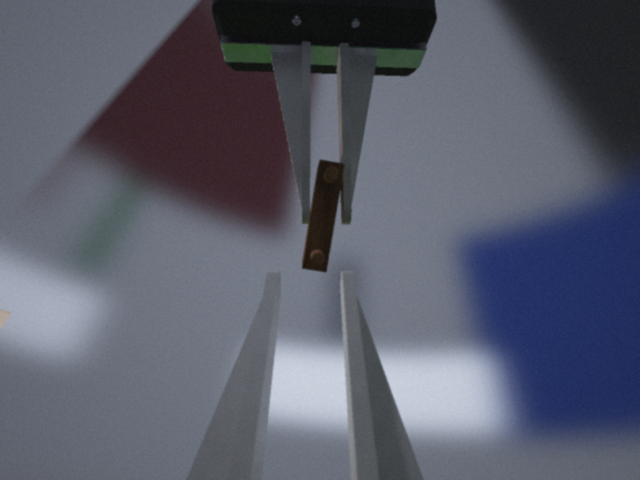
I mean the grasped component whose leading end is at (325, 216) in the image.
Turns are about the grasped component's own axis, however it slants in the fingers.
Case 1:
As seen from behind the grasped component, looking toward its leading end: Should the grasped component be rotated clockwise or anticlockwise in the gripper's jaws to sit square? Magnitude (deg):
9 degrees clockwise
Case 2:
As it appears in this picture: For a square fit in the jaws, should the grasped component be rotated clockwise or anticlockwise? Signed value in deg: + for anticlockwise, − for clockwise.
9
